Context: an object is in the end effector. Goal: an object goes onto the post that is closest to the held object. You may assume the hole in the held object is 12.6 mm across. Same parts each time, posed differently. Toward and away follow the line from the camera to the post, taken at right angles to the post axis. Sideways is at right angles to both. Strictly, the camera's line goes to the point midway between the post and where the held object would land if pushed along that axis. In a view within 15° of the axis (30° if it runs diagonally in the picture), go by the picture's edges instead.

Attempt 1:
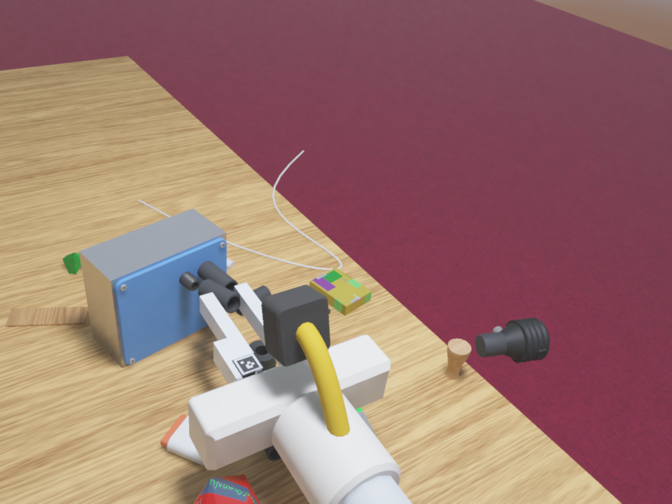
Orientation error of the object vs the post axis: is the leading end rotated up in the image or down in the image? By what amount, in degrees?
8° down

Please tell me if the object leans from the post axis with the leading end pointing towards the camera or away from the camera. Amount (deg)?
5° away
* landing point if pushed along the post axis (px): [198, 282]
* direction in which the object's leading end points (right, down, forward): [-0.75, -0.32, 0.58]

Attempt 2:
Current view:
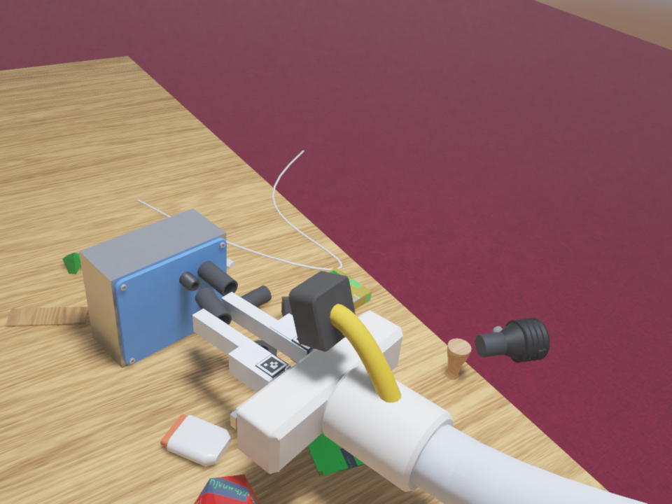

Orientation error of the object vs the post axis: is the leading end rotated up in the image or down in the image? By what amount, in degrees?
11° up

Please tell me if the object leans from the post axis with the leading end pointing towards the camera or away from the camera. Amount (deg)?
7° away
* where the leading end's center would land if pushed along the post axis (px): [193, 286]
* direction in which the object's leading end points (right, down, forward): [-0.53, -0.54, 0.65]

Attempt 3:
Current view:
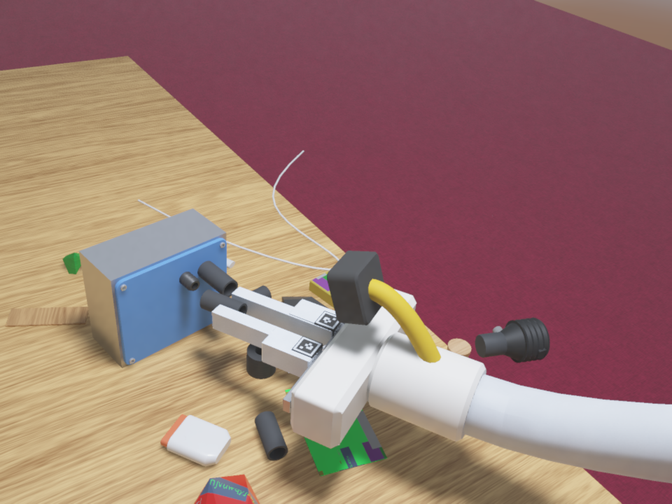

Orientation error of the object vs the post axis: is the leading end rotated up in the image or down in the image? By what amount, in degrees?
16° down

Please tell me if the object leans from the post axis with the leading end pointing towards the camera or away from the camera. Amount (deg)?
8° towards
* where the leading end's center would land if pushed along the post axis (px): [192, 287]
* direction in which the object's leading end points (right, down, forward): [-0.89, -0.30, 0.34]
